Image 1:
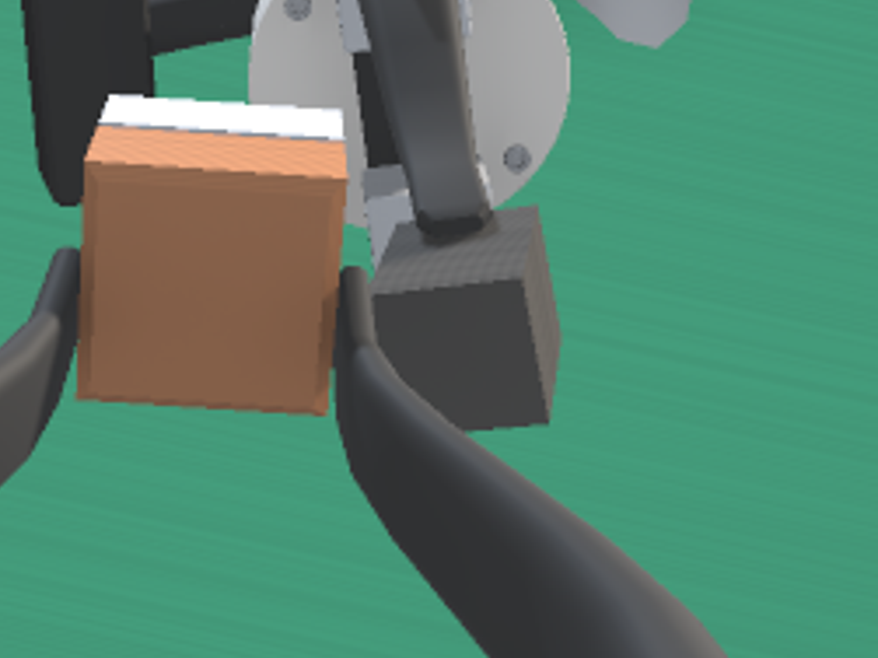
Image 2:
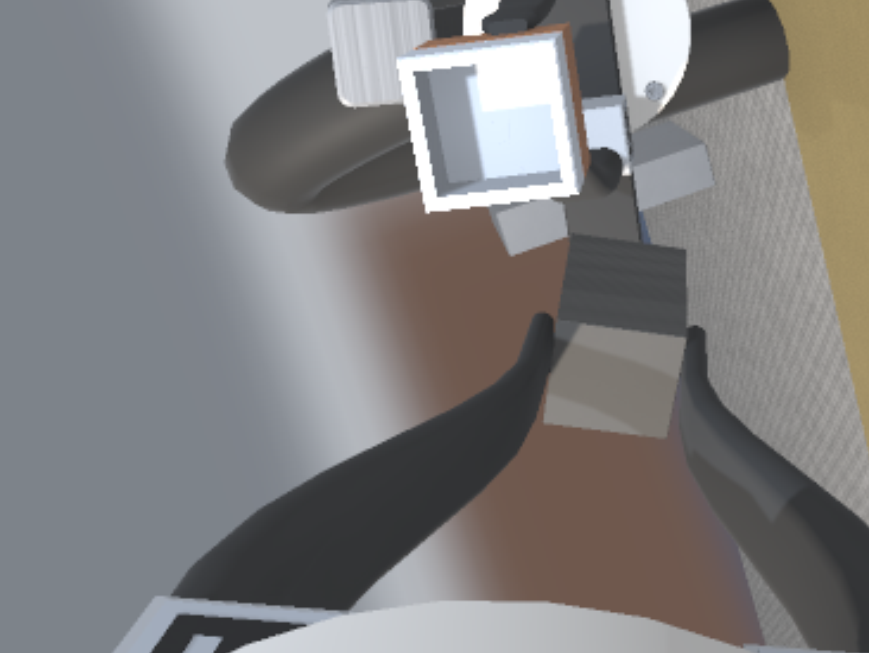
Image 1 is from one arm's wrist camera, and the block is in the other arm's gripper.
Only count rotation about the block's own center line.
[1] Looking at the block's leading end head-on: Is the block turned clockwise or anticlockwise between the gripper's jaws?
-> anticlockwise

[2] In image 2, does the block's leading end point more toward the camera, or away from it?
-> away
